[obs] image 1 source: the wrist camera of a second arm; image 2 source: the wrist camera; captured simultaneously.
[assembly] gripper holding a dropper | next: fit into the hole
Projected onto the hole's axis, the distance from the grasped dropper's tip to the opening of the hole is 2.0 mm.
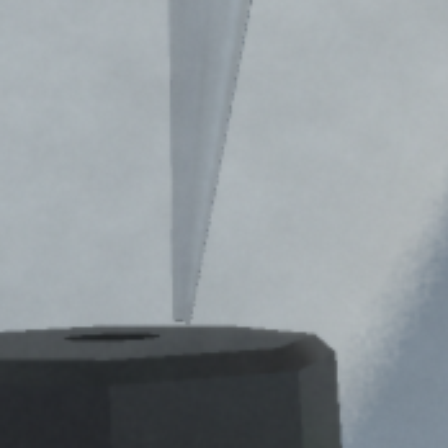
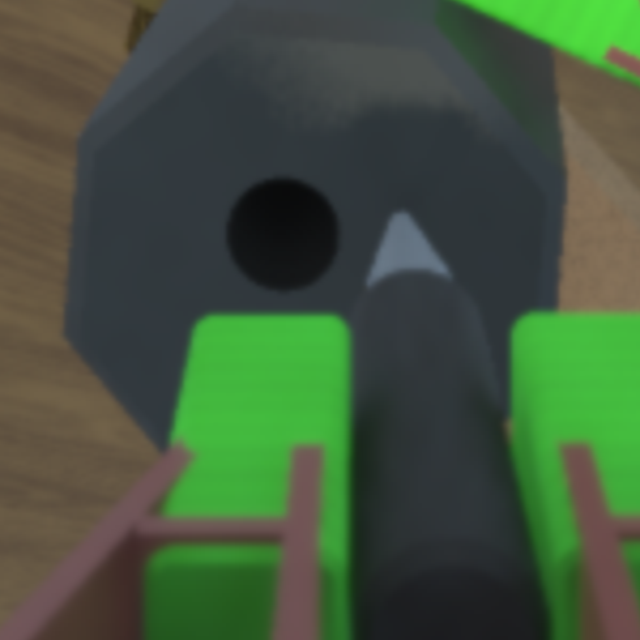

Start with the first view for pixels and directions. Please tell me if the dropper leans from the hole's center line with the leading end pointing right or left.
left

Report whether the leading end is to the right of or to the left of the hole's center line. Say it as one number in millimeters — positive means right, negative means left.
8

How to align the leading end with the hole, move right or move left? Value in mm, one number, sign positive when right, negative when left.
-8

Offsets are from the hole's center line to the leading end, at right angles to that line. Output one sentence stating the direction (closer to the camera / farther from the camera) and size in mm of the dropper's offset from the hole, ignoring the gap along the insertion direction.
The dropper is 9 mm closer to the camera.

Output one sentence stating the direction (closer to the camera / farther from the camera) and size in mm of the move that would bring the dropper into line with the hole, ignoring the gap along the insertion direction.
Move it 9 mm farther from the camera.
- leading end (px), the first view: [181, 321]
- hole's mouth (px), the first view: [111, 337]
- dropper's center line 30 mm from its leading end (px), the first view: [206, 39]
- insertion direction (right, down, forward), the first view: [0.03, 0.98, -0.18]
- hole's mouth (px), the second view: [283, 234]
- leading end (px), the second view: [401, 222]
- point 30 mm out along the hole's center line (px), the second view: [246, 364]
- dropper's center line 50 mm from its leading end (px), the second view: [420, 387]
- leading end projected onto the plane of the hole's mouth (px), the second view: [402, 215]
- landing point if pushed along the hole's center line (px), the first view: [182, 341]

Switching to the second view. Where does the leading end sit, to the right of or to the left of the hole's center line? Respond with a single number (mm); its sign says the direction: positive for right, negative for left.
11

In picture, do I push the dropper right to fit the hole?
No
